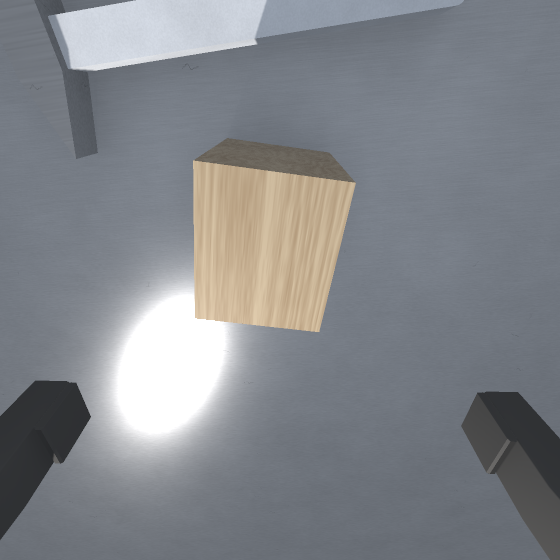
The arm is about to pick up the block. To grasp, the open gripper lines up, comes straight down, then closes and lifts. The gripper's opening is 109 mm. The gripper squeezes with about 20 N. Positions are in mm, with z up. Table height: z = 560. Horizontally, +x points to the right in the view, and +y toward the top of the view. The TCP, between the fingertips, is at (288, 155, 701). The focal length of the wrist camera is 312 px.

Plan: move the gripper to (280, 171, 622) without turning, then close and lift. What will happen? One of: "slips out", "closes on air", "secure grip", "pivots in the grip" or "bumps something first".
secure grip

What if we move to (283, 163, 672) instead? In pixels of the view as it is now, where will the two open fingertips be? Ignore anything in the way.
(110, 316) and (417, 324)

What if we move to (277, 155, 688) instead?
(75, 365) and (414, 373)

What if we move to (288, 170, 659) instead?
(135, 280) and (423, 288)

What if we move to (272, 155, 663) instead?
(98, 318) and (378, 325)
